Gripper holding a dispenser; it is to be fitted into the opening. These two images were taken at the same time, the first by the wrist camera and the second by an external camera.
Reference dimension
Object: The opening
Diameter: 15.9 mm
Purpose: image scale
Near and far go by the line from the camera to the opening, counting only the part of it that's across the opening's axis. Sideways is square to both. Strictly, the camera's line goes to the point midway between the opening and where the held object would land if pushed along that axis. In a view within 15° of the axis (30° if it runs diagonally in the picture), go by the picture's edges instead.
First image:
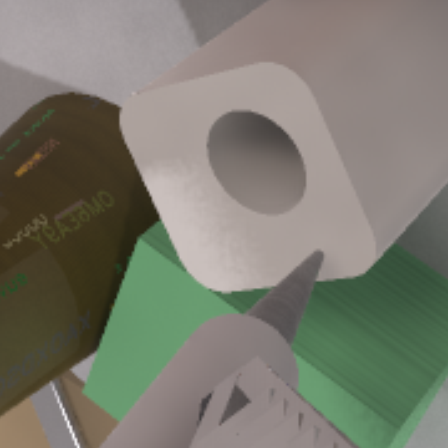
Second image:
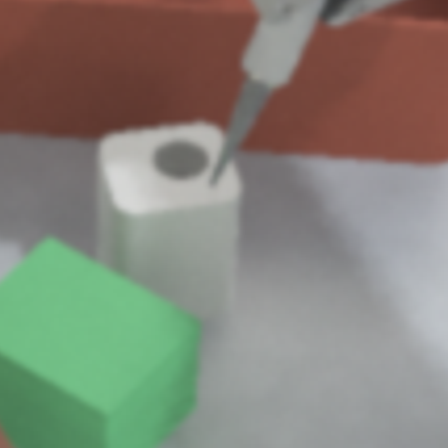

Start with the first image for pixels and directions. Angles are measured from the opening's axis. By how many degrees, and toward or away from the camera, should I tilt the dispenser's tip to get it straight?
23 degrees, toward the camera.
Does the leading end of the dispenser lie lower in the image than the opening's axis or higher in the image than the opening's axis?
Lower
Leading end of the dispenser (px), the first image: (318, 255)
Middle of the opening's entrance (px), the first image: (255, 163)
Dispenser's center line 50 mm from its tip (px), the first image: (205, 422)
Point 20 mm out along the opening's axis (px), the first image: (169, 237)
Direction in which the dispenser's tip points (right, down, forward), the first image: [0.22, -0.16, 0.96]
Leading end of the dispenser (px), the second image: (212, 185)
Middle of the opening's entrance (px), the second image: (180, 159)
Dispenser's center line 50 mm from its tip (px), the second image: (282, 32)
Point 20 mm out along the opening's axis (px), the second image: (183, 105)
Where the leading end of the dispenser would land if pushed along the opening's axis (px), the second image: (211, 191)
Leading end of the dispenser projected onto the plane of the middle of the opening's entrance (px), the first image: (326, 247)
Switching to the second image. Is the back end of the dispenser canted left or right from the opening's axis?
Right
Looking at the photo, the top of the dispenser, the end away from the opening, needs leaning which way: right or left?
left
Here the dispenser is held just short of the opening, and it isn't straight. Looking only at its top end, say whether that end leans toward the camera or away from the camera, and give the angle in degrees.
Away from the camera, 13°
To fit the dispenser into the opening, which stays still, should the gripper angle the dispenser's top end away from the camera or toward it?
Angle the top end 13 degrees toward the camera.
